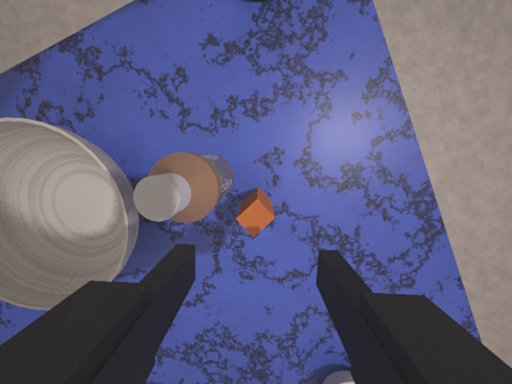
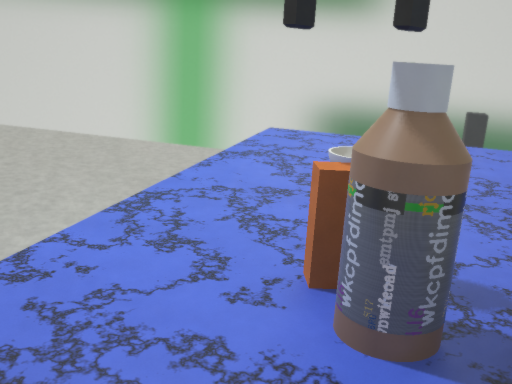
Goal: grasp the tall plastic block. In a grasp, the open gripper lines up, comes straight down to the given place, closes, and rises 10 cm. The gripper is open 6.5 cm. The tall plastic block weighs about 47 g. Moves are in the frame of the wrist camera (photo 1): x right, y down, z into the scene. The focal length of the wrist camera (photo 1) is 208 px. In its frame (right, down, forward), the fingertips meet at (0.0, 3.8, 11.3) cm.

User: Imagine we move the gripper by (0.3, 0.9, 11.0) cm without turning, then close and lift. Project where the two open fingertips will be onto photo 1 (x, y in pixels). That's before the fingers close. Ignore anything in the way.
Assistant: (229, 234) and (289, 236)

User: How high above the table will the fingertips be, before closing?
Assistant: 5.2 cm

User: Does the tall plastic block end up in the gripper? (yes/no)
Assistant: no
